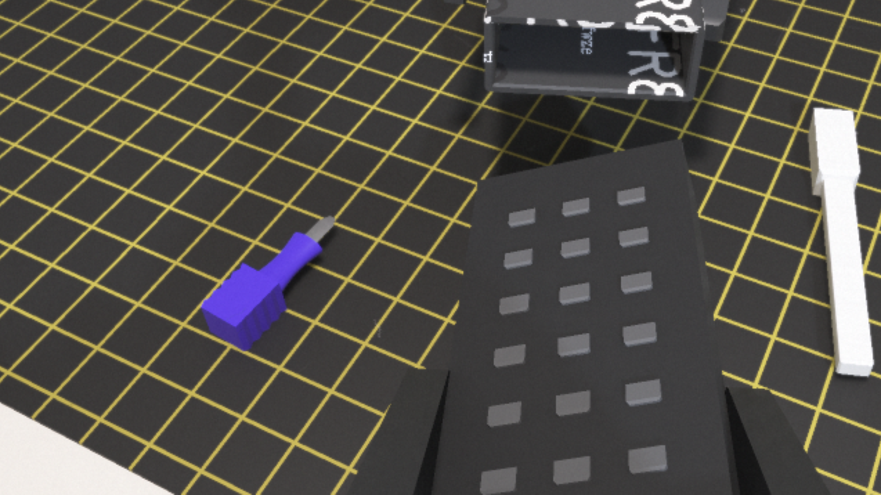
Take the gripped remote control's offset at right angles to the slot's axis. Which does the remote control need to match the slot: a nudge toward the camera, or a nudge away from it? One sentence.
It needs a nudge toward the camera.
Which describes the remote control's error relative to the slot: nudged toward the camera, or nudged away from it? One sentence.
It's nudged away from the camera.
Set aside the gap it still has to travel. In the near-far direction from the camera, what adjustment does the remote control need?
Move it nearer the camera.
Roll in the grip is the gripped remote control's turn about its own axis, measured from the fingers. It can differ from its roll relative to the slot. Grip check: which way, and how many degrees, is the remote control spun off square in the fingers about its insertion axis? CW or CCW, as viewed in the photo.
CCW 17°
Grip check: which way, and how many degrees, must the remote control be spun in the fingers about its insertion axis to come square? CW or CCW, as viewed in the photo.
CW 17°
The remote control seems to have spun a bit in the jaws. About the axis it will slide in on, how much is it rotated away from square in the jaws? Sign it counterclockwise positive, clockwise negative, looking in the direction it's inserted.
17°
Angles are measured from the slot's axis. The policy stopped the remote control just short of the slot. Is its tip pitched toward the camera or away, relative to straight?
Its tip is pitched away from the camera.
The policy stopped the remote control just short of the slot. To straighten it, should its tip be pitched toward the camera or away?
Its tip should be pitched toward the camera.
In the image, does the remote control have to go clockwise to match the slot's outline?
Yes.
